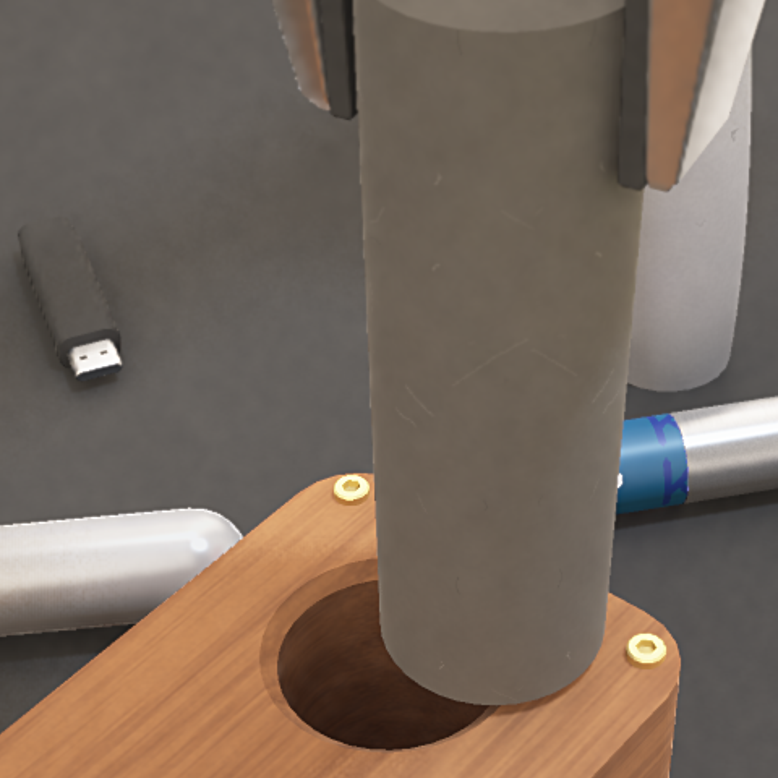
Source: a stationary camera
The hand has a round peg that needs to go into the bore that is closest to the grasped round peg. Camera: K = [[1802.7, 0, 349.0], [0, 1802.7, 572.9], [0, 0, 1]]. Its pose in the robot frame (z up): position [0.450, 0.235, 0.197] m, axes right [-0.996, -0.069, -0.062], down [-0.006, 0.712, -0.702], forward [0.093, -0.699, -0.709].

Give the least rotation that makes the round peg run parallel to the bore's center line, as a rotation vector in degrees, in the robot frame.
[0, 1, 0]

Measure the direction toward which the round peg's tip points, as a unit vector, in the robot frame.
[0.02, -0.01, -1.00]

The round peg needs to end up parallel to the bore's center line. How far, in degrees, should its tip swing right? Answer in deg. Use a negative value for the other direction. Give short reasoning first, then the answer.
Tip at (492, 619)
50 mm back along its center line: (500, 263)
If it were straight, that would be at (489, 261)
The difference has a component of 10.7 px right
At about 10.51 px/mm, that's 10.7 / 10.51 = 1.0 mm
Its tail end leans asin(1.0 / 50) = 1° that way, so its tip points left
=> 1

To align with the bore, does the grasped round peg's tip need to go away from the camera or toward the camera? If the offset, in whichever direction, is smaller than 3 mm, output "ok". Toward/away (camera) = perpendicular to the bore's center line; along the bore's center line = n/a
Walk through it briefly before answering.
Tip at (492, 619), bore at (390, 649)
Gap along the axis ≈ 2.0 mm
Pushed straight in, it lands at (492, 630)
Its miss has a component of 15.4 px away from the camera
Scale that way ≈ 6.37 px/mm
Offset = 15.4 / 6.37 = 2.4 mm
=> ok

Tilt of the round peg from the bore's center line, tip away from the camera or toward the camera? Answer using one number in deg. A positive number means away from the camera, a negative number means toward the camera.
1

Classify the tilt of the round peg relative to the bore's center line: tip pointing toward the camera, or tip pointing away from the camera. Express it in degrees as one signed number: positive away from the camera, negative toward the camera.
1

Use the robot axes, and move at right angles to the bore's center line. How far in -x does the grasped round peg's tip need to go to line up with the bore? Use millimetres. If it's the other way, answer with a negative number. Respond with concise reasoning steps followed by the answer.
Move right ≈ -11.8 mm, along [-1.00, -0.06, 0.00]
Move away from the camera ≈ -2.4 mm, along [0.06, -1.00, 0.00]
x: -11.8 × -1.0 + -2.4 × 0.06 = 11.7 mm
=> -11.7

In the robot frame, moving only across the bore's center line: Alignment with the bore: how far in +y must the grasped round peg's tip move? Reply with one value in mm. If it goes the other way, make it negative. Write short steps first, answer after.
Move right ≈ -11.8 mm, along [-1.00, -0.06, 0.00]
Move away from the camera ≈ -2.4 mm, along [0.06, -1.00, 0.00]
y: -11.8 × -0.06 + -2.4 × -1.0 = 3.1 mm
=> 3.1

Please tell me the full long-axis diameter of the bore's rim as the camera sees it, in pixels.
230

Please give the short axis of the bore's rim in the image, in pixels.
170

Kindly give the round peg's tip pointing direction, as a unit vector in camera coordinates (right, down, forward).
[0.04, 0.70, 0.72]
